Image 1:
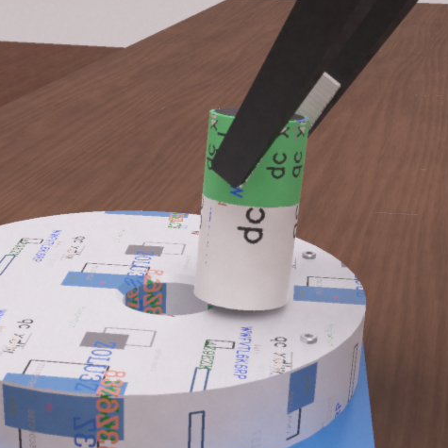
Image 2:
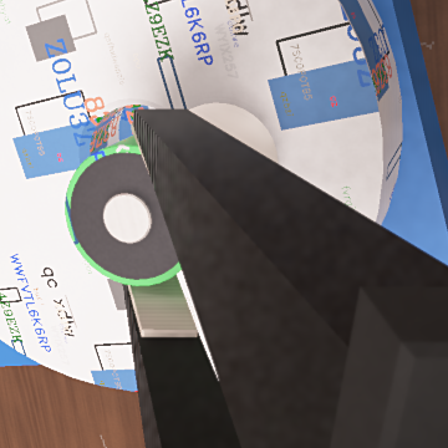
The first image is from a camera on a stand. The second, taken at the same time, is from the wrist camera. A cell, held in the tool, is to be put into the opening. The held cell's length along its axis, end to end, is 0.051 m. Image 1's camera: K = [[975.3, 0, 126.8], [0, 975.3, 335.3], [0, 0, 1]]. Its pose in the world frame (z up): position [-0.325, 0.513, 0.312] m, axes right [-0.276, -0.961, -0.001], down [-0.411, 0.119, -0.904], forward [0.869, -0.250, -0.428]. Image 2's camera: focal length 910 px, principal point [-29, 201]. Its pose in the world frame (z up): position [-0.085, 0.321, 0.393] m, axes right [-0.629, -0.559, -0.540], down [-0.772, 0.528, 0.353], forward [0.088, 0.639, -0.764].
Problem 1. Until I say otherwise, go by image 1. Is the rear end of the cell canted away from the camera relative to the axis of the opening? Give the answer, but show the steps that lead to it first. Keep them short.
Leading end at [240, 296]
30 mm back along its center line: [251, 189]
If it were straight, that would be at [245, 192]
The difference has a component of 3.7 px away from the camera
At about 1.11 px/mm, that's 3.7 / 1.11 = 3.3 mm
Its rear end leans asin(3.3 / 30) = 6° that way, so its leading end points toward the camera
Answer: yes
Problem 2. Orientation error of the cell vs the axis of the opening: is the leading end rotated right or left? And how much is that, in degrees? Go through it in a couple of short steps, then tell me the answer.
Leading end at [240, 296]
30 mm back along its center line: [251, 189]
If it were straight, that would be at [245, 192]
The difference has a component of 6.1 px right
At about 3.78 px/mm, that's 6.1 / 3.78 = 1.6 mm
Its rear end leans asin(1.6 / 30) = 3° that way, so its leading end points left
Answer: left, 3°
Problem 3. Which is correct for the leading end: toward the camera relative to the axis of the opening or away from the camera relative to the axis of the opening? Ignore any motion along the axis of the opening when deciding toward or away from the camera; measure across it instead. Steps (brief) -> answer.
Image 1: leading end at [240, 296], opening at [169, 293]
Image 2: leading end at [218, 160], opening at [137, 161]
Let g be the gap along the axis, d the offset away from image 1's camera, and s the offset to the right in image 1
s ≈ 19.9 mm
In image 1 it looks -0.6 mm out along the axis: 0.92 g + 0.39 d - 0.02 s = -0.6
In image 2 it looks 11.1 mm across the axis (down is positive): -0.94 d + 0.34 s = 11.1
Solving: g = 1.7 mm, d = -4.6 mm
Answer: toward
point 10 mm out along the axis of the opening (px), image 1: [170, 260]
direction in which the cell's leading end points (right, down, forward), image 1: [-0.06, 0.94, 0.33]
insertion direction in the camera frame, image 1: [0.00, 0.90, 0.43]
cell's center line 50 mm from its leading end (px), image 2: [129, 217]
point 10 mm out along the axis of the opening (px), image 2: [119, 175]
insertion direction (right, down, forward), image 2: [0.54, -0.35, 0.76]
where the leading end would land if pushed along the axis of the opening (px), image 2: [221, 158]
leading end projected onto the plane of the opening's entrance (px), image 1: [240, 302]
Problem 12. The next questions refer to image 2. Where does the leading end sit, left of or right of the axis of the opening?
right
